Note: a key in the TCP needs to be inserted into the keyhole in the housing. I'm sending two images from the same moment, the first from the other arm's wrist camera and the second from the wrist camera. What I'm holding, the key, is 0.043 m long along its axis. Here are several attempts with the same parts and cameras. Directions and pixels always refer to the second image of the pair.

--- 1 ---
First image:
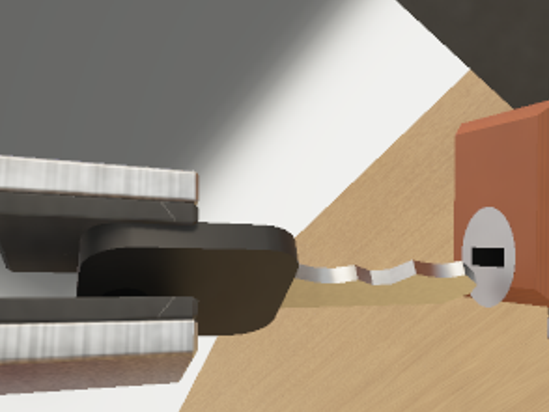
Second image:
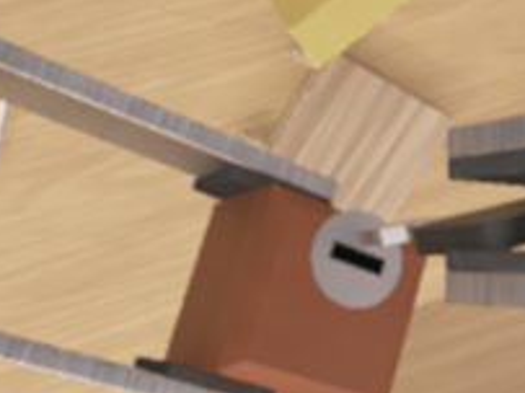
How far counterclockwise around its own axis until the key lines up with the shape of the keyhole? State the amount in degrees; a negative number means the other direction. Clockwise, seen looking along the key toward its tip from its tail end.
-33
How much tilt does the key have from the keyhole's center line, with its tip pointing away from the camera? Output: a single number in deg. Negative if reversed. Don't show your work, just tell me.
-2

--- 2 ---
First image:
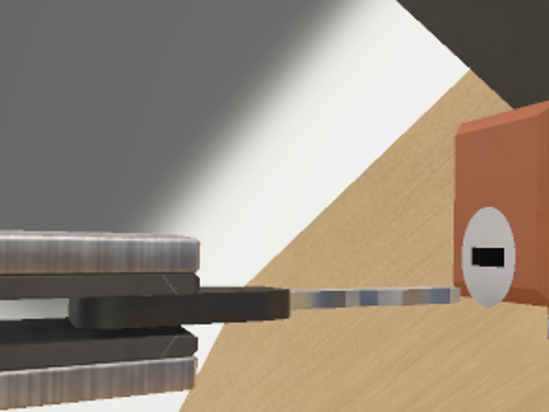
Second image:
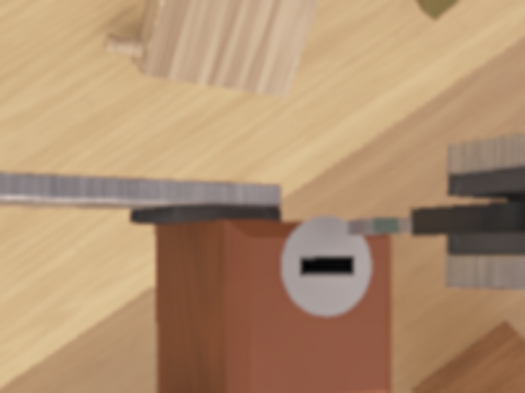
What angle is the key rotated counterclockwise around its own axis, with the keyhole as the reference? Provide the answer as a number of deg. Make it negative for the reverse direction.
+1
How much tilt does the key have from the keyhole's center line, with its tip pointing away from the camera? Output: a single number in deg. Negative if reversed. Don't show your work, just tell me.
0
